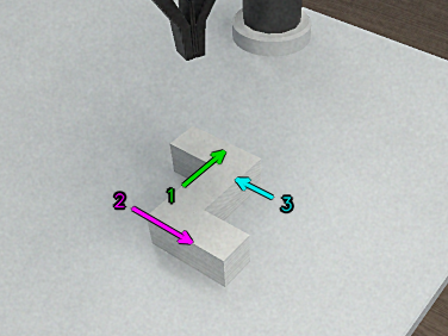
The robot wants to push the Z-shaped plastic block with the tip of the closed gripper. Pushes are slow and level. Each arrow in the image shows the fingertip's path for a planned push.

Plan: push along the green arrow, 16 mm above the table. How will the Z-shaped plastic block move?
It slides, and turns clockwise by about 20° (seen from above).
